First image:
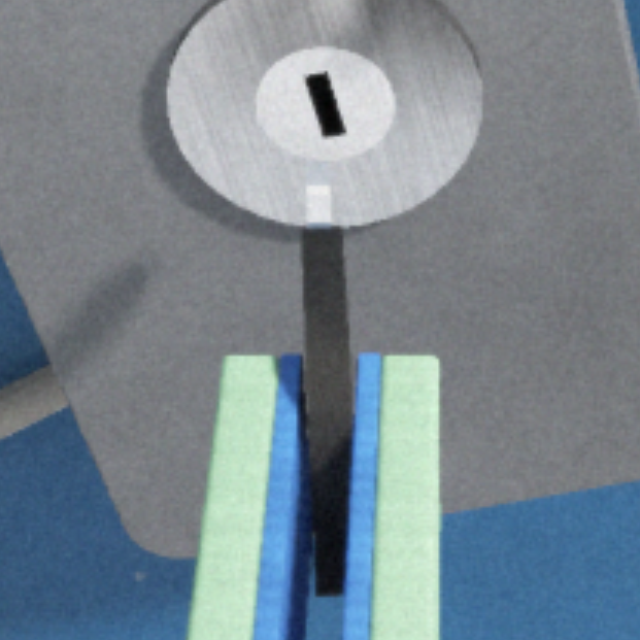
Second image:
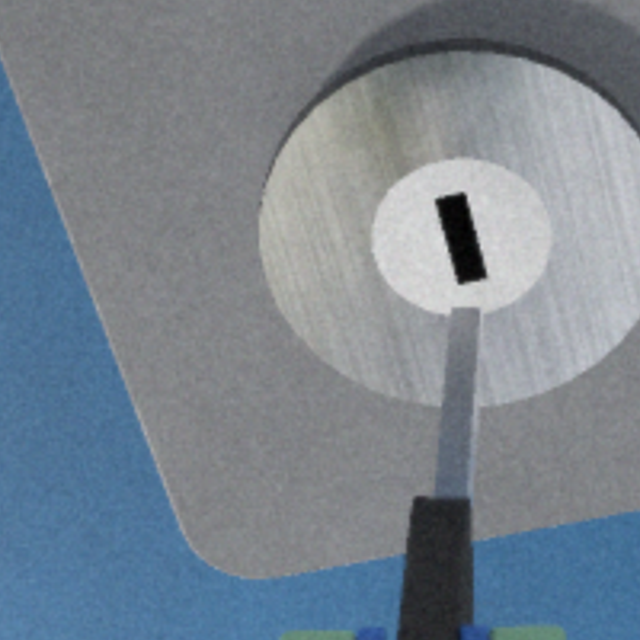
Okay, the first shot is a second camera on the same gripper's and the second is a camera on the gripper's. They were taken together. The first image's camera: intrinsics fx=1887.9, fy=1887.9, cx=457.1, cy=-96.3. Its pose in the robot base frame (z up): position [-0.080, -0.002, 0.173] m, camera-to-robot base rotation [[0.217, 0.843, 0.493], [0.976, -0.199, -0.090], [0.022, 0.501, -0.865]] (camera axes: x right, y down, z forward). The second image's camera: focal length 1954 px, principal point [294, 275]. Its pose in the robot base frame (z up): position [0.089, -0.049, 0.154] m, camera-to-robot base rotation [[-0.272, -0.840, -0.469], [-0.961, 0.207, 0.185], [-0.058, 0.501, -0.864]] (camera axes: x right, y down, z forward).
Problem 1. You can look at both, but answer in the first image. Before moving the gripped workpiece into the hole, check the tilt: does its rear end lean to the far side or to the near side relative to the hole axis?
near side

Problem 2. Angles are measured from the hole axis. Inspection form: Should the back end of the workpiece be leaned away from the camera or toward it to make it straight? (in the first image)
The back end should be leaned 9.6° away from the camera.

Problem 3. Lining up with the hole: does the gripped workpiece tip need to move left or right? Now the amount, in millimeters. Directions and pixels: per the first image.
right, 0.4 mm

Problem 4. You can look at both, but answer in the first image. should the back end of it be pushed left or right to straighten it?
left

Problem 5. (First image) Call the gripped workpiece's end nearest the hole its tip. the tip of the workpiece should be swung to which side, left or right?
right

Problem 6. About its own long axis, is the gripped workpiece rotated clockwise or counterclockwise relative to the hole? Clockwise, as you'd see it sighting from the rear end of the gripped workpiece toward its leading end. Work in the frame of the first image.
clockwise
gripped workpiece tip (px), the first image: [317, 170]
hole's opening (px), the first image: [325, 105]
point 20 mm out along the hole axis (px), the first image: [316, 244]
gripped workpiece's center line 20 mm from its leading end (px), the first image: [323, 292]
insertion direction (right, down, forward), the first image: [-0.02, -0.50, 0.87]
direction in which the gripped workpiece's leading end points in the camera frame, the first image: [-0.09, -0.35, 0.93]
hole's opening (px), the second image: [461, 238]
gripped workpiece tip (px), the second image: [468, 319]
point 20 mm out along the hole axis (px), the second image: [466, 389]
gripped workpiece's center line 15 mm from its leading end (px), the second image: [456, 474]
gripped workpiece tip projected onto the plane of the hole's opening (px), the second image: [466, 244]
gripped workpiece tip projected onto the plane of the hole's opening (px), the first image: [321, 101]
